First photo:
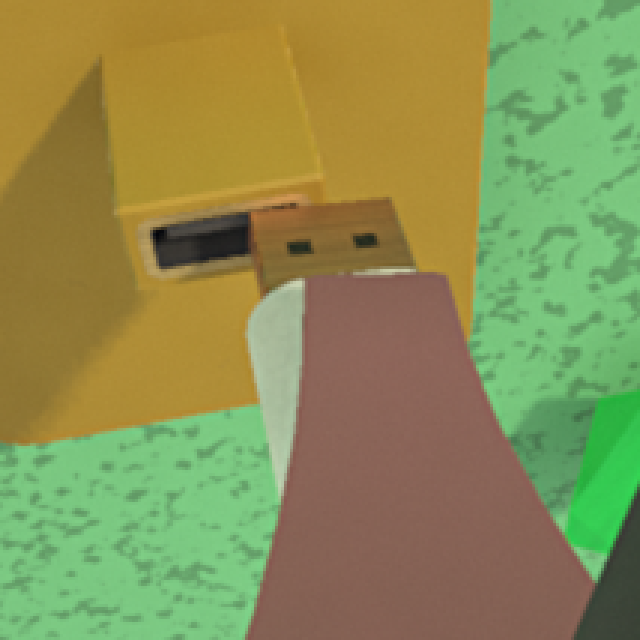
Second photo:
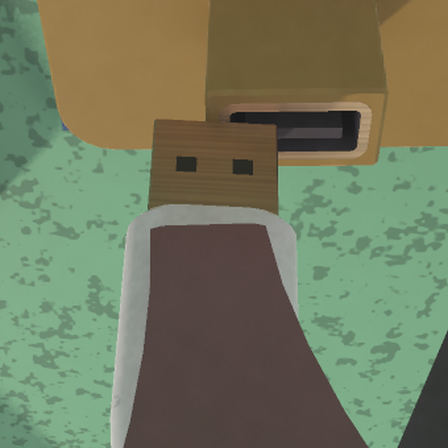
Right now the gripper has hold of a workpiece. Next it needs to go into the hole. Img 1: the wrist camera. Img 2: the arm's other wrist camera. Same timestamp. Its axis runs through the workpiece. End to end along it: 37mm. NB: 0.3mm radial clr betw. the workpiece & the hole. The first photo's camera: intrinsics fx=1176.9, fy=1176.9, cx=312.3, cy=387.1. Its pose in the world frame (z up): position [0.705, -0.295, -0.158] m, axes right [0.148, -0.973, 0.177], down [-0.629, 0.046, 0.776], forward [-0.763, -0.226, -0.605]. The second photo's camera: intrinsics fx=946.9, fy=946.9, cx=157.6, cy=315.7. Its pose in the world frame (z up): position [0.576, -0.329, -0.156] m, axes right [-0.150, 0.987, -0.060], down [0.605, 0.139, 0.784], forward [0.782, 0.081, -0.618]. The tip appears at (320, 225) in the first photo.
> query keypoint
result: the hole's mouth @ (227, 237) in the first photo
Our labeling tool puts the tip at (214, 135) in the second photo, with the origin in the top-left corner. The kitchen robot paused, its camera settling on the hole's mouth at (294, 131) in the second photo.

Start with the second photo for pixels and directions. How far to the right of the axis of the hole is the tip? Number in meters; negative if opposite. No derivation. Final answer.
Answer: -0.008
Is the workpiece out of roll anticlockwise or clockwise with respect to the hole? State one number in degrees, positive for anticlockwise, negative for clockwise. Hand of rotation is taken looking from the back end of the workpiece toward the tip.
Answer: -5
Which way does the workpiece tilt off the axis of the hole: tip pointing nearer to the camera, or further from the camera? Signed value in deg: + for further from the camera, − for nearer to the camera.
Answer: -8
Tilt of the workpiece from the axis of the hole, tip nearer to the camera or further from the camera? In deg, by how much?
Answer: nearer, 8 degrees
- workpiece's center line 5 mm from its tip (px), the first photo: (331, 261)
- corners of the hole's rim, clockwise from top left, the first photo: (147, 228), (299, 201), (303, 245), (158, 271)
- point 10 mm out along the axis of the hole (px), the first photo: (244, 326)
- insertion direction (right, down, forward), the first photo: [-0.18, -0.78, 0.61]
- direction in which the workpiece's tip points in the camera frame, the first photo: [-0.17, -0.69, 0.70]
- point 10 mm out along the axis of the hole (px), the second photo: (297, 203)
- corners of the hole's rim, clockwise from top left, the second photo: (229, 112), (361, 110), (356, 150), (229, 152)
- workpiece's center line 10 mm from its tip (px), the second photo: (211, 216)
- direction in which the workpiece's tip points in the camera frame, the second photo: [0.05, -0.86, 0.51]
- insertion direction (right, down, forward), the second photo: [0.06, -0.78, 0.62]
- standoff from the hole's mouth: 0.000 m
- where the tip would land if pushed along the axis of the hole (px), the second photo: (214, 132)
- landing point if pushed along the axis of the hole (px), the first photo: (319, 221)
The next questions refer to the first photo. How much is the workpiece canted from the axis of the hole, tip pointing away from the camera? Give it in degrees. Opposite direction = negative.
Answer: +8
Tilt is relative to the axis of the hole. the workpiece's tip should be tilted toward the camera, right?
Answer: yes
